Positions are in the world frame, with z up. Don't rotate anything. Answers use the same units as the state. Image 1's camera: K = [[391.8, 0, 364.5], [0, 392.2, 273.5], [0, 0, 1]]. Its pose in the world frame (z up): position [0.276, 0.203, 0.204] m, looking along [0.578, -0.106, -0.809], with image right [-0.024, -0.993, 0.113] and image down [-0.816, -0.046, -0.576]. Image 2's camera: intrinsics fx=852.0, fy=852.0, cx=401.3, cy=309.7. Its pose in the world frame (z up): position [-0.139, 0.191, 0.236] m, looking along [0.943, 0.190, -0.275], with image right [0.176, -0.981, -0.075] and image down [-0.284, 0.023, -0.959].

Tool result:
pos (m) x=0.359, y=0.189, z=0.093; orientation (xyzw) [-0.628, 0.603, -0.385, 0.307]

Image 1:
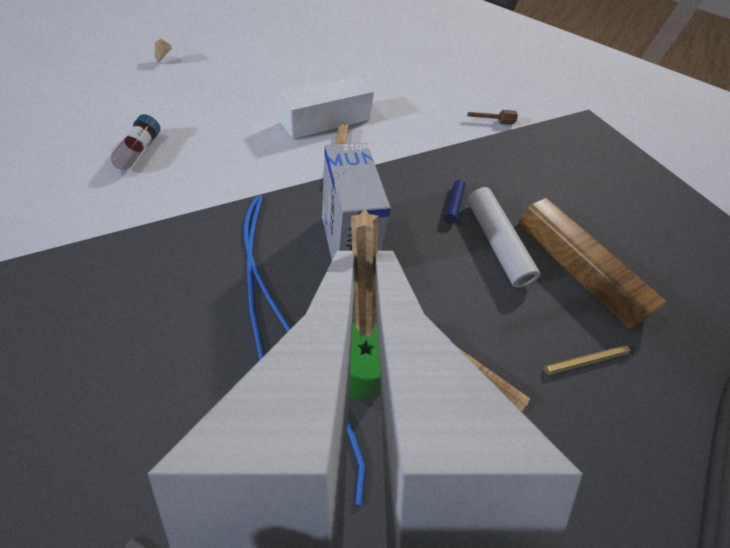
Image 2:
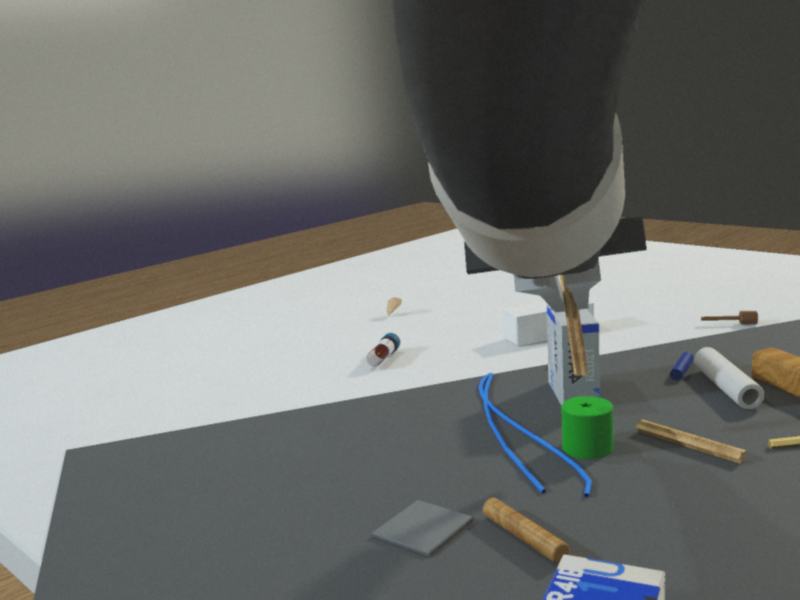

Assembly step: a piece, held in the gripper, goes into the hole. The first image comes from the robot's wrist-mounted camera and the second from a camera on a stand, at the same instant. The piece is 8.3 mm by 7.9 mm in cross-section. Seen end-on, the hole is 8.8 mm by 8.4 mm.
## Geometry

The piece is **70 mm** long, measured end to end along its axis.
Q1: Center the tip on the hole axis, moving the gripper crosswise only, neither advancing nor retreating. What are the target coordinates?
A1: x=0.360, y=0.186, z=0.093
